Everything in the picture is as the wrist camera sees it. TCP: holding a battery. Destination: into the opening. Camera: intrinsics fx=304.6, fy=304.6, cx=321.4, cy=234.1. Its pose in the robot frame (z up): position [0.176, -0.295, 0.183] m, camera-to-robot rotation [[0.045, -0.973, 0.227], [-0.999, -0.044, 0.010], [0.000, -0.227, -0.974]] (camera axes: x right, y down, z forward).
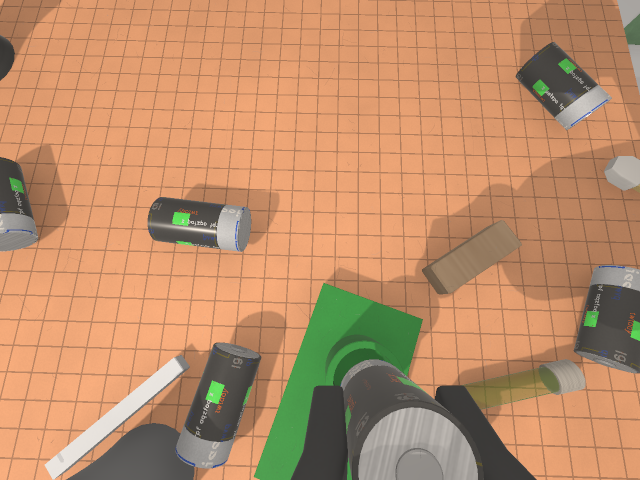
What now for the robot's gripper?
It's lined up and straight, so slide it straight in.
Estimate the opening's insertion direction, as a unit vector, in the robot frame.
[0.00, 0.00, -1.00]
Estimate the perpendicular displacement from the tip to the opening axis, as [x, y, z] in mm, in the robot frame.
[0.0, 0.2, 0.0]
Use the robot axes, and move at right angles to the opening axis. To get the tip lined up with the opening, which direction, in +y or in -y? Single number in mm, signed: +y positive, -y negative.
0.2
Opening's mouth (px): x=365, y=382
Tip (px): x=374, y=398
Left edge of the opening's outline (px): x=333, y=382
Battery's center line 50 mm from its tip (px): x=418, y=473
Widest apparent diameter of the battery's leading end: 80 px
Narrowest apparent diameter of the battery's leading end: 72 px
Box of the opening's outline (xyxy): [333, 348, 398, 419]
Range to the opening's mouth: 14.5 cm
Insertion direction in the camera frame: [0.00, 0.23, 0.97]
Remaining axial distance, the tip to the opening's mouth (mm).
Unclear when looking along the axis: about 9 to 24 mm. A side view would help.
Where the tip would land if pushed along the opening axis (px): x=366, y=382
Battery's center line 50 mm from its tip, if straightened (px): x=418, y=473
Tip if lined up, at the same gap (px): x=374, y=397
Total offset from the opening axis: 0.2 mm
